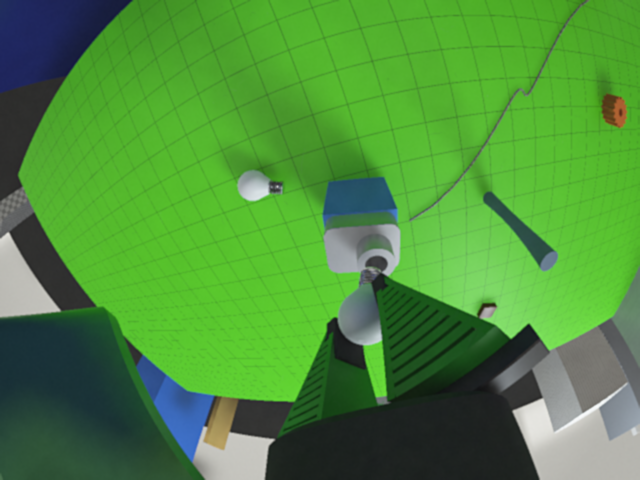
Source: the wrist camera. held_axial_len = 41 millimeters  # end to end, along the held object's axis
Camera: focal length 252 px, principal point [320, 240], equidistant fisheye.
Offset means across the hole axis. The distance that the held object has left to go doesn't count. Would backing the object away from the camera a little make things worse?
No
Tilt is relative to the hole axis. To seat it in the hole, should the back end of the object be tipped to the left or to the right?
right
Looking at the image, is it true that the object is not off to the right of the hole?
Yes
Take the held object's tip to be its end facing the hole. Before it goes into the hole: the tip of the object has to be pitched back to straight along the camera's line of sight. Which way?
Away from the lens
